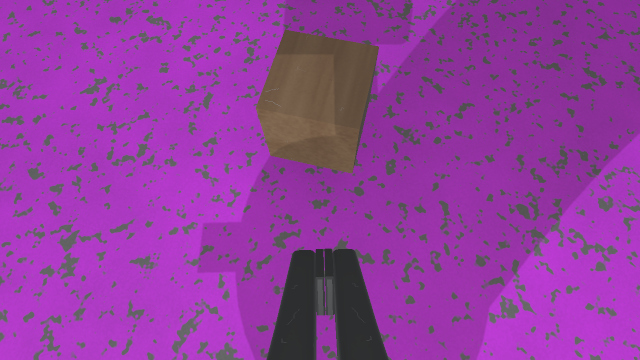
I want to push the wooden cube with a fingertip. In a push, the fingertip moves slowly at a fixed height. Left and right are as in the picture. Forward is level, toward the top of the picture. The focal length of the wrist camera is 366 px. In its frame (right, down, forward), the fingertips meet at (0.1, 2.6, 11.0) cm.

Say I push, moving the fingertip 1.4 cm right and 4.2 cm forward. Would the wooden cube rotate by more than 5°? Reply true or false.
true

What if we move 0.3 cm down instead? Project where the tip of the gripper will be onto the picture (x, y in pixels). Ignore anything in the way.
(324, 268)

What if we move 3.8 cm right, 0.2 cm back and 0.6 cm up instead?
(458, 268)
